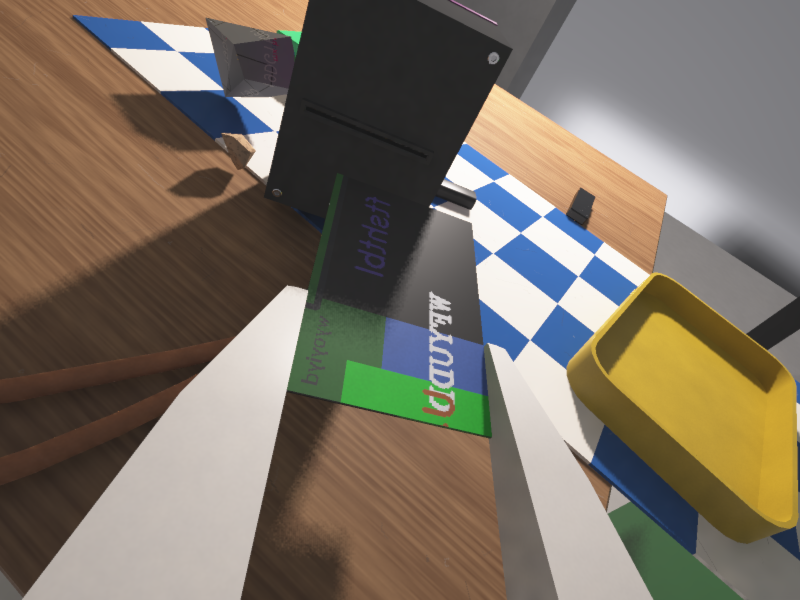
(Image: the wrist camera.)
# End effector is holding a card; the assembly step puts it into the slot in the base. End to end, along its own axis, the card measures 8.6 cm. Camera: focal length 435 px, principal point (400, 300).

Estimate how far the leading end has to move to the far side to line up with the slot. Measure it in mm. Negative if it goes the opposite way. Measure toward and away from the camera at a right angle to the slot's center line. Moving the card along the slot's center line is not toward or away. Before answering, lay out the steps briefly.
Leading end at (407, 199), slot at (368, 134)
Gap along the axis ≈ 41.0 mm
Pushed straight in, it lands at (406, 151)
Its miss has a component of 14.6 px to the far side
Scale that way ≈ 2.26 px/mm
Offset = 14.6 / 2.26 = 6.5 mm
Answer: -6.5

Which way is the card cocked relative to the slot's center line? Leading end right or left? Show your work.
Leading end at (407, 199)
50 mm back along its center line: (400, 302)
If it were straight, that would be at (408, 289)
The difference has a component of 6.6 px left
At about 3.44 px/mm, that's 6.6 / 3.44 = 1.9 mm
Its rear end leans asin(1.9 / 50) = 2° that way, so its leading end points right
Answer: Right

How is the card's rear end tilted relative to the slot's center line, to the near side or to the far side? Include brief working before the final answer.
If it were straight, the card would be seen about 30° from end-on
It's seen about 36° from end-on
Its rear end leans 36 - 30 = 6° to the far side, so its leading end points to the near side
Answer: Far side

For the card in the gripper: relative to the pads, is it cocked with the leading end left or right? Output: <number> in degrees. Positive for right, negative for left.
0
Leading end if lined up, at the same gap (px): (362, 180)
